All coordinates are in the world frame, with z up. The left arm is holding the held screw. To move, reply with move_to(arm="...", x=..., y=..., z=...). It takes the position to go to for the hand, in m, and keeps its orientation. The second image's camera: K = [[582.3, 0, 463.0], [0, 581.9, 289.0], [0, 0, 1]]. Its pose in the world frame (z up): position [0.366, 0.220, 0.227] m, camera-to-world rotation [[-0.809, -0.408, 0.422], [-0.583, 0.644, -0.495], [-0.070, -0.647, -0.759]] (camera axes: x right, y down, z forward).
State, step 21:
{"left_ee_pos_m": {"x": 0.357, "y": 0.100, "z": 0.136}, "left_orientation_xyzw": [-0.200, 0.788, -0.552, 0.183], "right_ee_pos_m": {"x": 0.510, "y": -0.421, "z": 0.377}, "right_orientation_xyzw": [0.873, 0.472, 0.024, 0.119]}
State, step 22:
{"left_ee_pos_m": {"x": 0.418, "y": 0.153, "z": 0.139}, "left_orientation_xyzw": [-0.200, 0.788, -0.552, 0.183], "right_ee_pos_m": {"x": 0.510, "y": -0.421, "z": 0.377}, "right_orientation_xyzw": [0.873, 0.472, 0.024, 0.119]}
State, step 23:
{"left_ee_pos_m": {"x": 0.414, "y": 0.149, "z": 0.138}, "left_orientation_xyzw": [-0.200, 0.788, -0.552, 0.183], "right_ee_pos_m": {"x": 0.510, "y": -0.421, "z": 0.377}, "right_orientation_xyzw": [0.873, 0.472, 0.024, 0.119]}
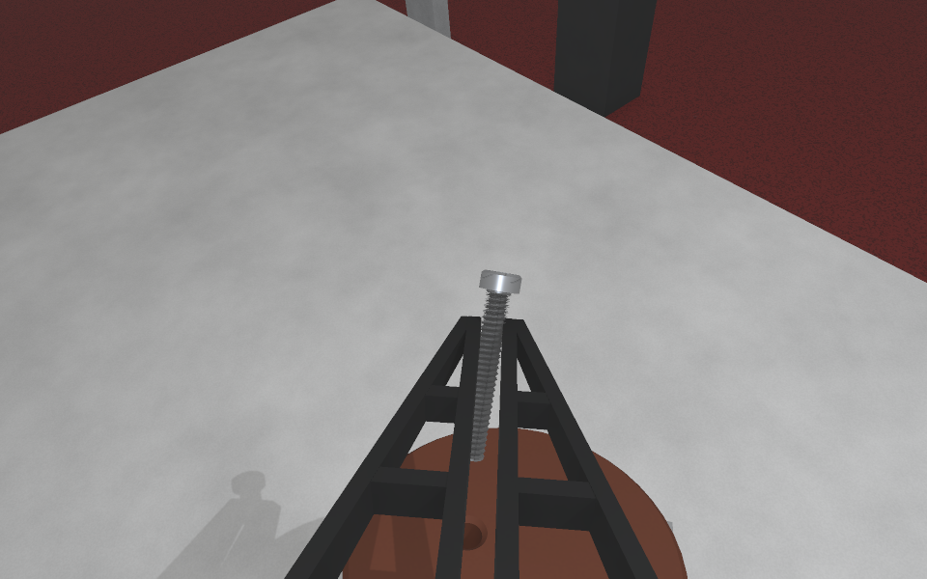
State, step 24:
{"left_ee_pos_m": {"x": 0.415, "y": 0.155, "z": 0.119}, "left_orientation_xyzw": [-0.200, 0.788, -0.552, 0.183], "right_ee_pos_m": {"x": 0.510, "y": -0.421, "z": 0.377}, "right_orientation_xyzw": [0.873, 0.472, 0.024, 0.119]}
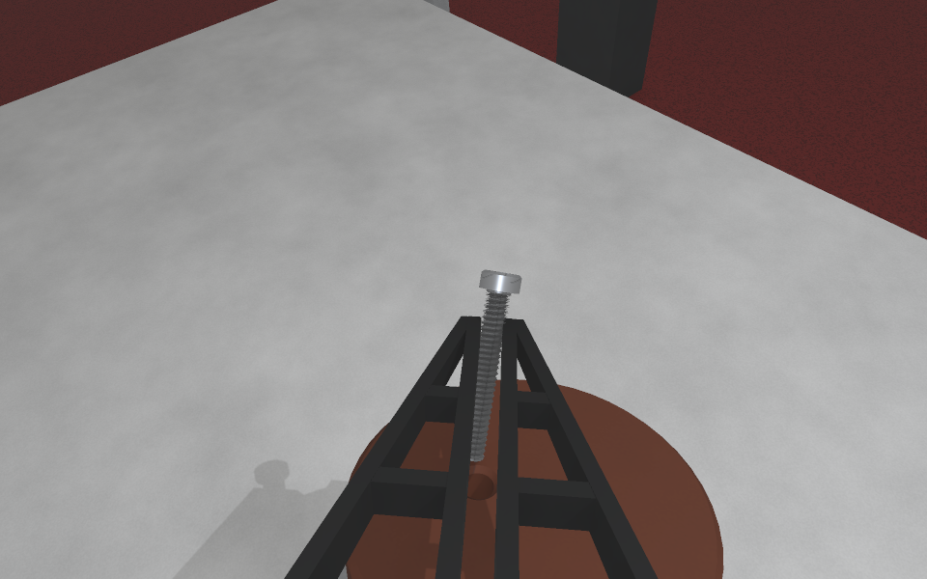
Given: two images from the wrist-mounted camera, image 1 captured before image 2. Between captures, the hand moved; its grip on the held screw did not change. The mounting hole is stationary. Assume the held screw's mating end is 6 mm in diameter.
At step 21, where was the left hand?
{"x": 0.357, "y": 0.100, "z": 0.136}
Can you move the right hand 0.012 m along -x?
move_to(arm="right", x=0.498, y=-0.421, z=0.377)
